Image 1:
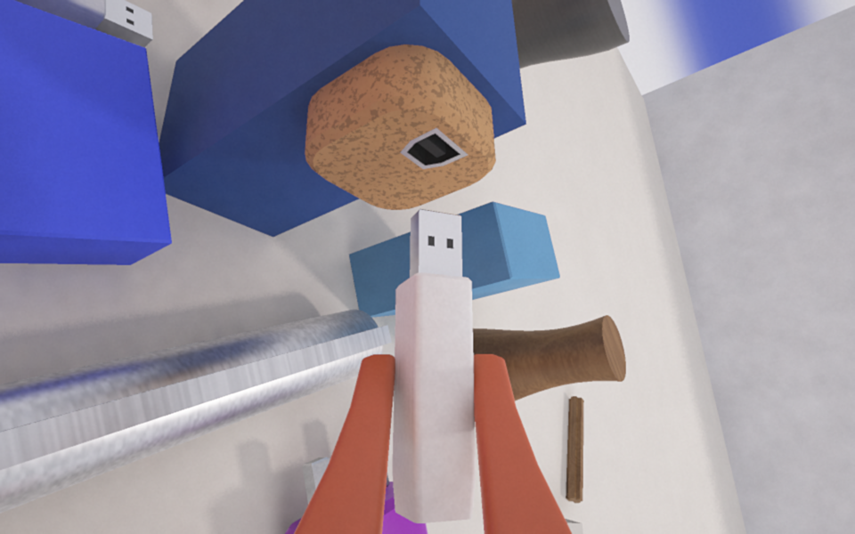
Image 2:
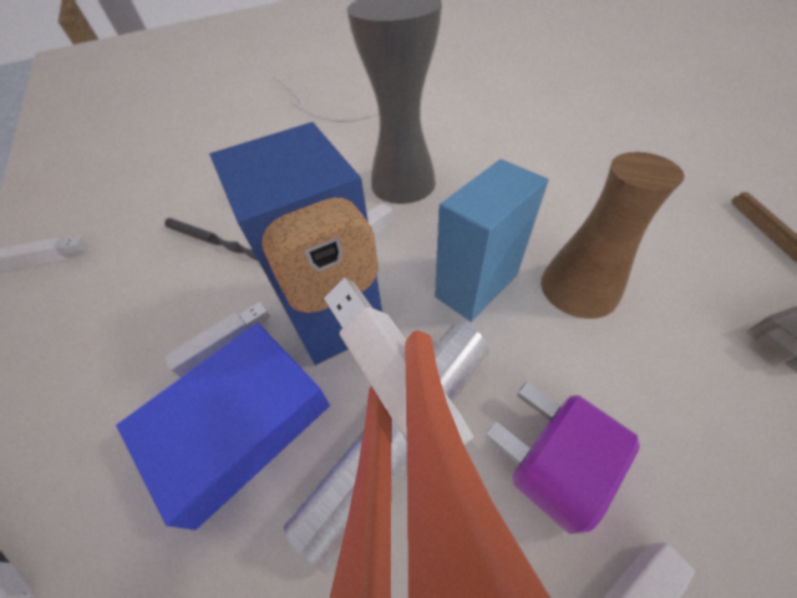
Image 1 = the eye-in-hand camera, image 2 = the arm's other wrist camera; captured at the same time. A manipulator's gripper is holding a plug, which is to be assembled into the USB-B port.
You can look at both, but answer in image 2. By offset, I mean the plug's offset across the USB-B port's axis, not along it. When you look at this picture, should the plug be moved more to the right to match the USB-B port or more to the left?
right
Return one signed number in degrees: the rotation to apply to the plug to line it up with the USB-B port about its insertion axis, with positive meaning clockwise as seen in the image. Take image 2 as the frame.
31
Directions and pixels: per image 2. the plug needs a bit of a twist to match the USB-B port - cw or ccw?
cw
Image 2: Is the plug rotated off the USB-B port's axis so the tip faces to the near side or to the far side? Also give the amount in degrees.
6 degrees to the near side
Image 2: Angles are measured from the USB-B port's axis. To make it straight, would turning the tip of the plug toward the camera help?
No
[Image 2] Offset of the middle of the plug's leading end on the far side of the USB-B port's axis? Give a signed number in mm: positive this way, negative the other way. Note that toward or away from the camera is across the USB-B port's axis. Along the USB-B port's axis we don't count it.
-0.7
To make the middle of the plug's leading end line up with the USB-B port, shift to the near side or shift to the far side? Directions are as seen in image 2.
far side
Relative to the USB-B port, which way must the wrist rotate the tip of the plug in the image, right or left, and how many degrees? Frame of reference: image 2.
Right, 3 degrees
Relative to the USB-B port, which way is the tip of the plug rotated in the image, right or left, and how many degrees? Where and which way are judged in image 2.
Left, 3 degrees
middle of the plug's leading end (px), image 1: (432, 218)
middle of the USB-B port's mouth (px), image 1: (431, 151)
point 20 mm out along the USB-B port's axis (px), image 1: (435, 244)
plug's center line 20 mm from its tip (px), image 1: (432, 327)
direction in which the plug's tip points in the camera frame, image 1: [0.00, -0.96, 0.27]
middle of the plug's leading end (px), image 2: (341, 290)
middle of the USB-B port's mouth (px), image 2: (325, 255)
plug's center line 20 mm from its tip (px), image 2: (379, 346)
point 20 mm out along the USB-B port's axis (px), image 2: (353, 301)
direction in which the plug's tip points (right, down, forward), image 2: [-0.54, -0.70, 0.46]
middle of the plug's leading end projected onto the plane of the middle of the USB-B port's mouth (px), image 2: (321, 255)
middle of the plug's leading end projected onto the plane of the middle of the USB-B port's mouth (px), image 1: (430, 147)
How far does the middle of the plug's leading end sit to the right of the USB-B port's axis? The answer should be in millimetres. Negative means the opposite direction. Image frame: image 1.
-0.3
